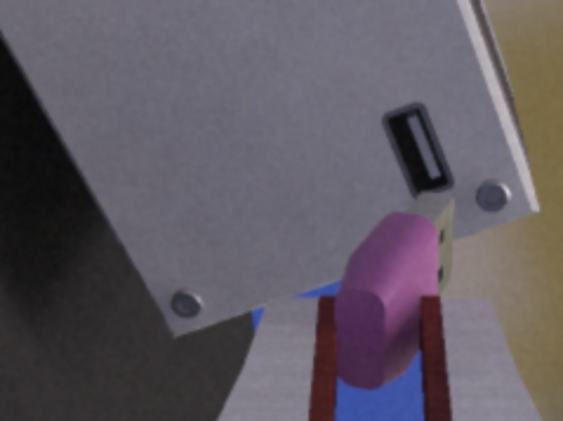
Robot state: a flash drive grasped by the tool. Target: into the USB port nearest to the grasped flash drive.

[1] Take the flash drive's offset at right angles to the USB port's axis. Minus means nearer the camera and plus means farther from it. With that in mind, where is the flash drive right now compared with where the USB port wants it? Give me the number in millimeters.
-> +5.0 mm
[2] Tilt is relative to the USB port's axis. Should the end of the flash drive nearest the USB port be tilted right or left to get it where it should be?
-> left
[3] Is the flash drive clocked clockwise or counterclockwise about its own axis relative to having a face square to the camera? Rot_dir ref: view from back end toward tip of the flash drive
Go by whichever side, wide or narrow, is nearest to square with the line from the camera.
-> Counterclockwise
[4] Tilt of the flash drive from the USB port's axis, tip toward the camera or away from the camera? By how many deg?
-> Away, 3°
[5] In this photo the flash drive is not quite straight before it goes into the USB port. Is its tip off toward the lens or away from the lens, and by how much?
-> Away from the lens, 3°
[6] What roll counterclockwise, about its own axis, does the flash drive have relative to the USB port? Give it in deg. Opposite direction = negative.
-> -22
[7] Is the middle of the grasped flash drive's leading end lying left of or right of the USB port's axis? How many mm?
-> Right, 1.8 mm
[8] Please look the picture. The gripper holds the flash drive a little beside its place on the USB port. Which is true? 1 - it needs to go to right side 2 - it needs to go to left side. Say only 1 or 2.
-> 2
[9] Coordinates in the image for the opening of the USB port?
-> (418,151)
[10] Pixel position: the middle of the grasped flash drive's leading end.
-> (436,235)
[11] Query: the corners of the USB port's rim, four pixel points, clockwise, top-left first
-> (386,118), (419,106), (449,183), (417,195)
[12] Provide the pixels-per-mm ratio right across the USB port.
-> 7.1
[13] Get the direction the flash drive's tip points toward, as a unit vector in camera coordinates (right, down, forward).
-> [0.33, -0.46, 0.83]
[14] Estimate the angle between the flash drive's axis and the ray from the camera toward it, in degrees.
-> 29°
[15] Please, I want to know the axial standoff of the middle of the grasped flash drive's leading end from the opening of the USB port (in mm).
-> 16.9 mm
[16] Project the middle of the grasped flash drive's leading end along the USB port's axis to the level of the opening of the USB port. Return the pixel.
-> (433,183)
